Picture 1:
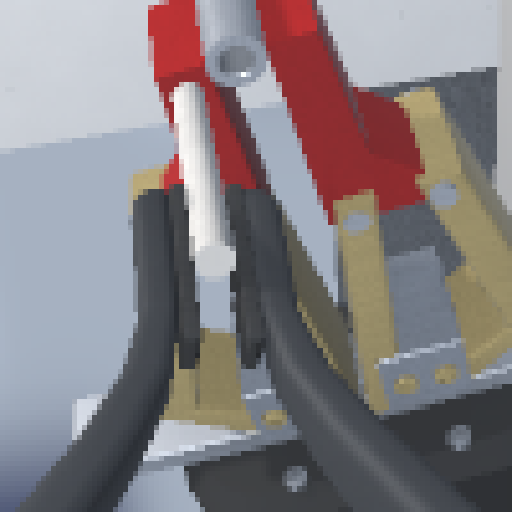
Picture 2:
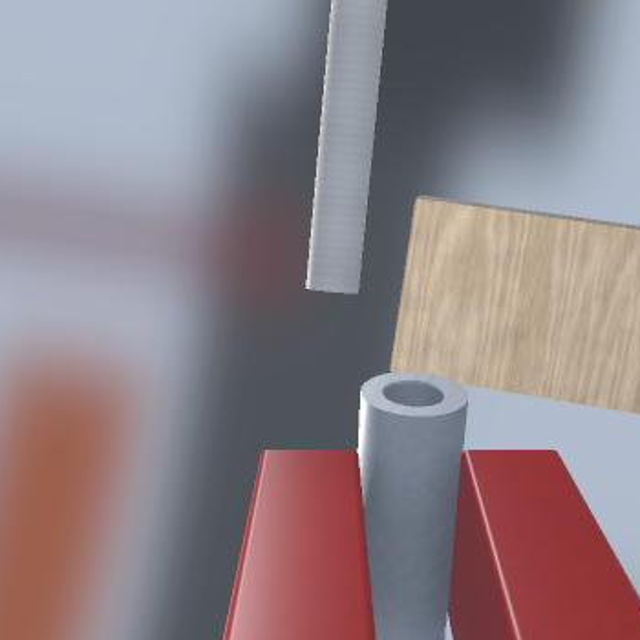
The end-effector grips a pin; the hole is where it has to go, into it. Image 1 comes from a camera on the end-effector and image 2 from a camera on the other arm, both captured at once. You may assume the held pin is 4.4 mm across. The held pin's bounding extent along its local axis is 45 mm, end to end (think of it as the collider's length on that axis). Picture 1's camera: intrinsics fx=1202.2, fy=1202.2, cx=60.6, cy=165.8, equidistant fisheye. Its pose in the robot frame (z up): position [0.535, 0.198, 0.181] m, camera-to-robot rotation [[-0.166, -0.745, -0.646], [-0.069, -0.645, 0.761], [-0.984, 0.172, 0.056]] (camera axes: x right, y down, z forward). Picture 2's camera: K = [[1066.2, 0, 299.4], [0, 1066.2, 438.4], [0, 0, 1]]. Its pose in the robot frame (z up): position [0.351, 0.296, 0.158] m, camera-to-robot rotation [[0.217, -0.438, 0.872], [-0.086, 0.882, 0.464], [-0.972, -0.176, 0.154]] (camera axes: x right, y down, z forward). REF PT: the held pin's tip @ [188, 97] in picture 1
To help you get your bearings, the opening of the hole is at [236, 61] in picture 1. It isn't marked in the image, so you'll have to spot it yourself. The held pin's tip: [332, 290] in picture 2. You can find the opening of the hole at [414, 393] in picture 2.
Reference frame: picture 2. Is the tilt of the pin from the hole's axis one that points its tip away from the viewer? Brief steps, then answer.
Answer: If it were straight, the pin would be seen about 71° from end-on
It's seen about 87° from end-on
Its rear end leans 87 - 71 = 16° away from the viewer, so its tip points toward the viewer
Answer: No
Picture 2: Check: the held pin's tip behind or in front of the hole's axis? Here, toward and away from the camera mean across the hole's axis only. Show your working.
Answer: Picture 2: tip at [332, 290], hole at [414, 393]
Picture 1: tip at [188, 97], hole at [236, 61]
Let g be the gap along the axis, d the offset away from picture 2's camera, and s the offset to the right in picture 2
s ≈ -7.3 mm
In picture 2 it looks 8.0 mm out along the axis: 0.91 g + 0.41 d + 0.02 s = 8.0
In picture 1 it looks 3.5 mm out along the axis: 0.6 g - 0.8 d - 0.05 s = 3.5
Solving: g = 8.0 mm, d = 2.1 mm
Answer: Behind
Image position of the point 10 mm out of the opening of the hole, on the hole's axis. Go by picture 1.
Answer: [245, 105]
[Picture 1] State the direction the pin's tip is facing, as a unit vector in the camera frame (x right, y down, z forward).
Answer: [0.03, -0.42, 0.91]
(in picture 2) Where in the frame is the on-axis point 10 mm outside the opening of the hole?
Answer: [422, 279]
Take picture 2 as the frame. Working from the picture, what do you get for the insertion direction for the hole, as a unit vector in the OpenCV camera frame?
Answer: [-0.02, 0.89, 0.45]
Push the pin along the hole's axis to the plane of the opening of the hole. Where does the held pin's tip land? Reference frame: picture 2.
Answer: [329, 379]
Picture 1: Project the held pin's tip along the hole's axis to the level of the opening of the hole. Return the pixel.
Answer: [183, 62]
